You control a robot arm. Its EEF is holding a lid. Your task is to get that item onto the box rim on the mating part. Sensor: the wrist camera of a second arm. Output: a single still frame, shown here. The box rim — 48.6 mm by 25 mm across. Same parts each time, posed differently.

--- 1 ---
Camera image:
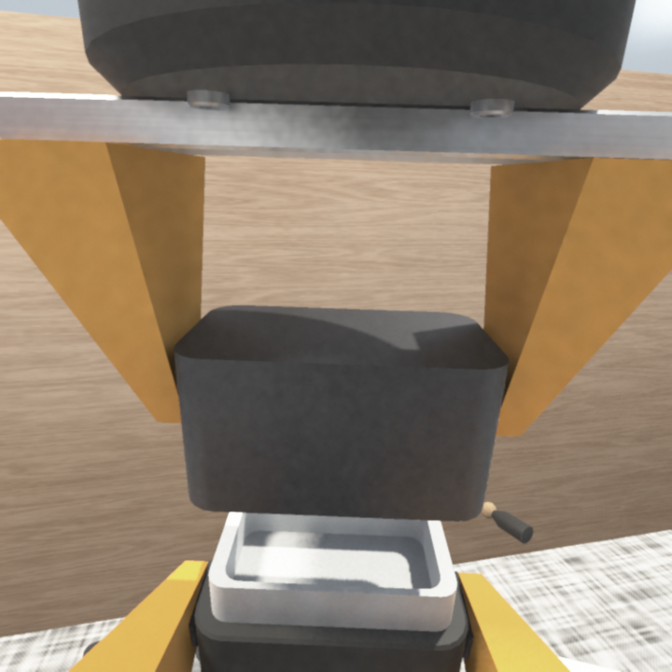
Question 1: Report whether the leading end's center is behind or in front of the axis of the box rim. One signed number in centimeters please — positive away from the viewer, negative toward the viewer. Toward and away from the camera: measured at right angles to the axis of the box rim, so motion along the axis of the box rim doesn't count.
0.00
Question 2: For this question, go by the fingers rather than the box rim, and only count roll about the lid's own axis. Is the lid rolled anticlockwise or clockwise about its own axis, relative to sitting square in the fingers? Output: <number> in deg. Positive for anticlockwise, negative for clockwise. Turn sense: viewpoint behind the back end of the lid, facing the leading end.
0
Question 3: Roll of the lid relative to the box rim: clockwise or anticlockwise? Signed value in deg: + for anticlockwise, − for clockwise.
0
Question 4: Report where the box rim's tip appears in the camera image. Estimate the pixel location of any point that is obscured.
(333, 540)
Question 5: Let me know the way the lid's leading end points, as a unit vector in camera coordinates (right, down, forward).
[-0.03, 0.94, 0.34]

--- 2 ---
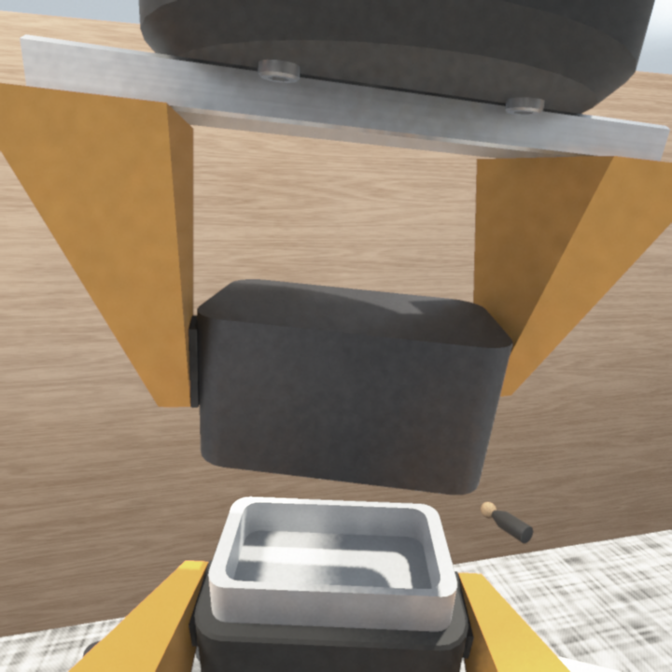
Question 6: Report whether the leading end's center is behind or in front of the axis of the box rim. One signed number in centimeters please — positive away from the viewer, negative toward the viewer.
0.55
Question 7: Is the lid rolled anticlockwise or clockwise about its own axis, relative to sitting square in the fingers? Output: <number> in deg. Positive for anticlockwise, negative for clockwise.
-17
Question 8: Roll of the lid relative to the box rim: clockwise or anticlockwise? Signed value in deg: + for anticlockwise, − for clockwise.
-3
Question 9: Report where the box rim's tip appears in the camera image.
(333, 540)
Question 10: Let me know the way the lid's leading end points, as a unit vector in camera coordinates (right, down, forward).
[-0.09, 0.94, 0.34]

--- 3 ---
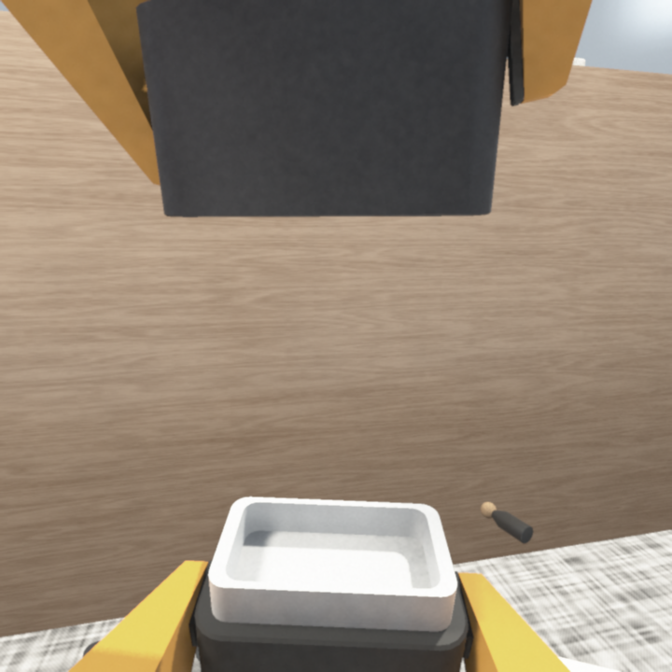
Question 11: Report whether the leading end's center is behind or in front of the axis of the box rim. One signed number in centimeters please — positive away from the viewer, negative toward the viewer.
0.89
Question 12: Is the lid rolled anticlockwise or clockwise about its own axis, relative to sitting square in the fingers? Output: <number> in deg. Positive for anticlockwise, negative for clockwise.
11
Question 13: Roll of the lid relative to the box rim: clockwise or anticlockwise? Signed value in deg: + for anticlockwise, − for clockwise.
-4
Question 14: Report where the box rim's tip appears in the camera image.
(333, 540)
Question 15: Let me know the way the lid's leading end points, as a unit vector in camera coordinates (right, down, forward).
[0.01, 0.94, 0.33]

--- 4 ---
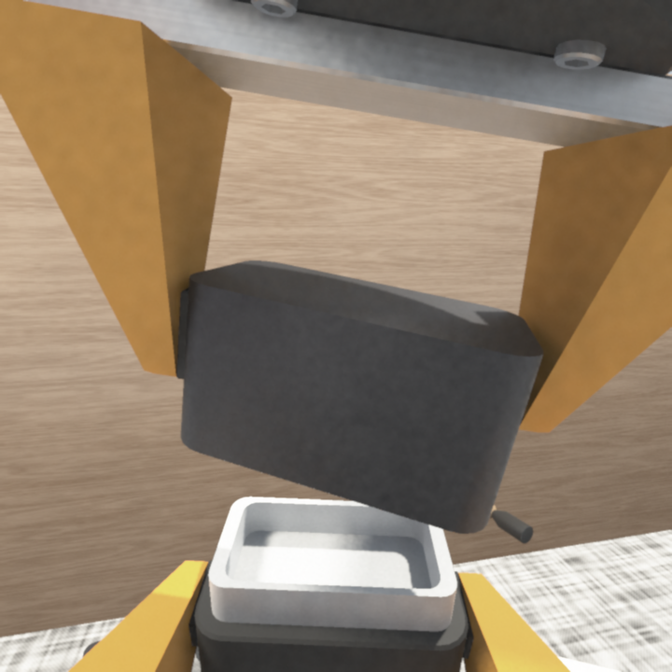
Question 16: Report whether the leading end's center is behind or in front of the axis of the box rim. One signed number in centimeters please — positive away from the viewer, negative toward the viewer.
-0.40
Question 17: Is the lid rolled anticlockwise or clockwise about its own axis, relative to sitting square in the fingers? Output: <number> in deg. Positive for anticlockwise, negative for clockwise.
-14
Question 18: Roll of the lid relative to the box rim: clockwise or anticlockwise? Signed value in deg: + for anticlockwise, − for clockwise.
-14
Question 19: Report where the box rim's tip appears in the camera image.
(333, 540)
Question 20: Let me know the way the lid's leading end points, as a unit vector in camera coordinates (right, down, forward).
[-0.16, 0.94, 0.31]
